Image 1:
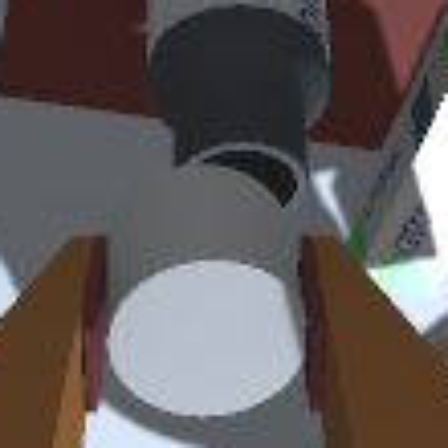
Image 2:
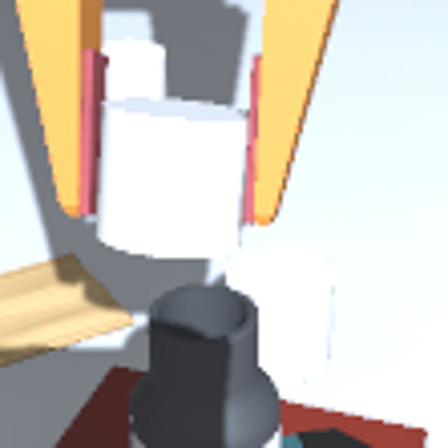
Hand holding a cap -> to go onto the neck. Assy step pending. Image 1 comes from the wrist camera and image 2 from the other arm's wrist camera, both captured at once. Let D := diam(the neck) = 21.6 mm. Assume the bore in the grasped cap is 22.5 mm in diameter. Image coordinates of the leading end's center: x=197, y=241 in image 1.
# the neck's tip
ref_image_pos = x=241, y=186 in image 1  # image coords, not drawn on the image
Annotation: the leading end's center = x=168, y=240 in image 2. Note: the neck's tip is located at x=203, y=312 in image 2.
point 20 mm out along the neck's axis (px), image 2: x=201, y=219
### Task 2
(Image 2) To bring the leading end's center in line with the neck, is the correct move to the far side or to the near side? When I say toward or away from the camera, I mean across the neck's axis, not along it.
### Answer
near side
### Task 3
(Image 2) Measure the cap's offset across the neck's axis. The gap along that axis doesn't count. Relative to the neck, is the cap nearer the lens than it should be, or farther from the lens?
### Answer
Farther
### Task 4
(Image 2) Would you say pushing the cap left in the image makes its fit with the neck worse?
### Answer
Yes
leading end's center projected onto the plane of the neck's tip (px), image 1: x=198, y=173
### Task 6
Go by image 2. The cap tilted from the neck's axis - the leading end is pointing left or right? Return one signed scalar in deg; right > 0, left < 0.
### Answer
-7
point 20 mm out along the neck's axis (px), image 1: x=243, y=289
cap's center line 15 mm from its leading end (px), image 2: x=174, y=159
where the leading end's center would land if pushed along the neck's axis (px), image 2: x=171, y=301
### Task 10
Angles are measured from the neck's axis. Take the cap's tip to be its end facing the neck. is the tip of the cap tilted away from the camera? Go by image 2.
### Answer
no
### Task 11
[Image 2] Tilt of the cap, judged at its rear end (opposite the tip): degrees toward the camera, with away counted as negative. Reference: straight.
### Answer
-17°
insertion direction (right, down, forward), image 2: [0.02, 0.76, 0.65]
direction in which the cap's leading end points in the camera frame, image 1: [-0.07, -0.55, 0.83]
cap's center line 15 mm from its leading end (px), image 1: x=204, y=301
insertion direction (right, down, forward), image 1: [0.00, -0.78, 0.63]
